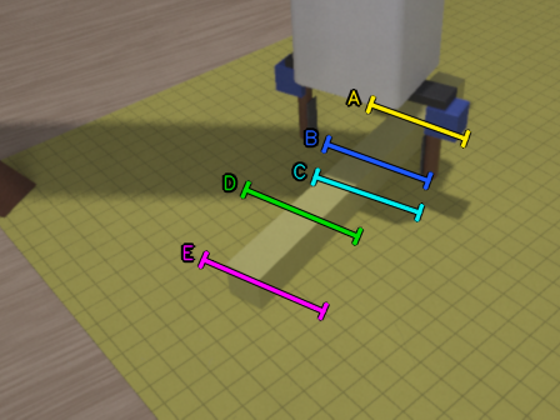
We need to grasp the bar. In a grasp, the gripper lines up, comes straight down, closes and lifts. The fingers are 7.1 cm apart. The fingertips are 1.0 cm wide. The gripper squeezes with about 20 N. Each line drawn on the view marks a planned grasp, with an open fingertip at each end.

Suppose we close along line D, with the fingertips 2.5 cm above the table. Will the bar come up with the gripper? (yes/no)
no
